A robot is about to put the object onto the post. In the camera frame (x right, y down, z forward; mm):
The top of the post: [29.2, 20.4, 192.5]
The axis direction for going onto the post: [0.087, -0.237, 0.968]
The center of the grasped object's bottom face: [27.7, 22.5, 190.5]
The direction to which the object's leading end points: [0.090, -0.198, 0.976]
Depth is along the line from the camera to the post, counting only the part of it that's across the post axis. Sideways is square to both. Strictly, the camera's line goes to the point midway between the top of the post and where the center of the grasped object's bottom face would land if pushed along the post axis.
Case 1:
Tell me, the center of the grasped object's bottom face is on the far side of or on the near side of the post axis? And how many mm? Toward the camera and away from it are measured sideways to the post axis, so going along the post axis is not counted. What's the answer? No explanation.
Far side, 1.3 mm
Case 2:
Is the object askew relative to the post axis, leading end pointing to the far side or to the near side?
Far side
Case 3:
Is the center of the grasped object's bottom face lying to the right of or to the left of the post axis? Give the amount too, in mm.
Left, 1.6 mm
